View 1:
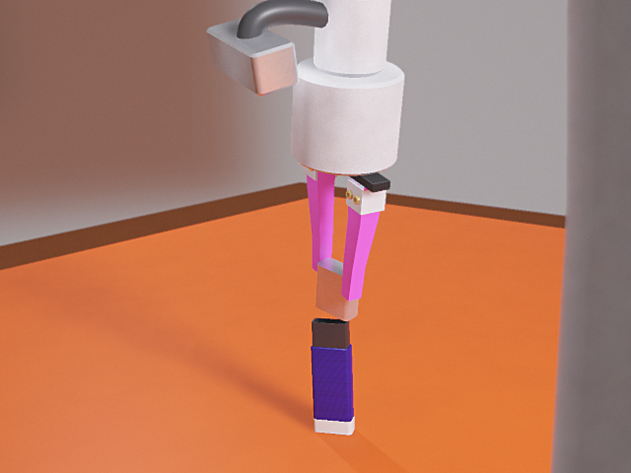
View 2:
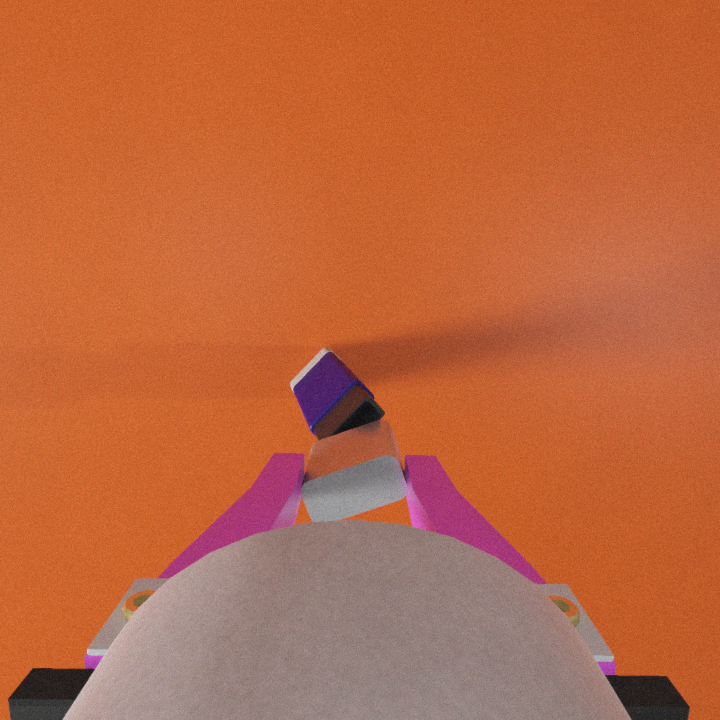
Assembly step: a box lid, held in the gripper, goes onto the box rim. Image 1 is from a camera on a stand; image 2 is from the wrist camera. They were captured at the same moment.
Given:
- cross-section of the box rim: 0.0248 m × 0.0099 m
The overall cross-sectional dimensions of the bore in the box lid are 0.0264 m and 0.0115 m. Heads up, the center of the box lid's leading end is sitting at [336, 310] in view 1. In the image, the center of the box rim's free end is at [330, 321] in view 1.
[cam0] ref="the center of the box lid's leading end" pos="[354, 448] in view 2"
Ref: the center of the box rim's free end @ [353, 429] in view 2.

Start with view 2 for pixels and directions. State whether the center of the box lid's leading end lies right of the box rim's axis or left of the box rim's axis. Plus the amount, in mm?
1 mm left
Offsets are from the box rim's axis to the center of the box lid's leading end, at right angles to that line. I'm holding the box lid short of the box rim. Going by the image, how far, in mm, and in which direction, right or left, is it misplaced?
1 mm, left
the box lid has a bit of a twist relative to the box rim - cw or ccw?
cw
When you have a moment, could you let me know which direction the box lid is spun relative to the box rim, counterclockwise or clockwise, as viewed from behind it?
Clockwise
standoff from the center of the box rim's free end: 7 mm
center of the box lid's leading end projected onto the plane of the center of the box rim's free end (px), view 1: [336, 320]
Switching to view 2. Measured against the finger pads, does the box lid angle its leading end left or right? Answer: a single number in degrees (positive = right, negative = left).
0
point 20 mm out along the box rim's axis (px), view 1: [329, 292]
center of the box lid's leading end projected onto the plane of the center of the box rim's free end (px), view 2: [350, 440]
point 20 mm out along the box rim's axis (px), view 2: [367, 451]
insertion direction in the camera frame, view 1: [0.04, 0.97, 0.23]
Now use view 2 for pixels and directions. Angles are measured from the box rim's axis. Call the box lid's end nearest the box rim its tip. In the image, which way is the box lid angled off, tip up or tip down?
Tip down
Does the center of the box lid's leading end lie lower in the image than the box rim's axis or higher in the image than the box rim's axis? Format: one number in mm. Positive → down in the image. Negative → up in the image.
4
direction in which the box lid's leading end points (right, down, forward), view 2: [0.00, -0.19, 0.98]
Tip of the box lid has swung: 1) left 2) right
2
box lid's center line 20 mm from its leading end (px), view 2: [354, 471]
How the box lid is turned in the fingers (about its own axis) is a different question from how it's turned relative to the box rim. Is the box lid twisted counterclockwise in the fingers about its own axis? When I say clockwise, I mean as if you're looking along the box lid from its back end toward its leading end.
yes
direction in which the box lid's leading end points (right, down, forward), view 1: [-0.04, 0.89, 0.46]
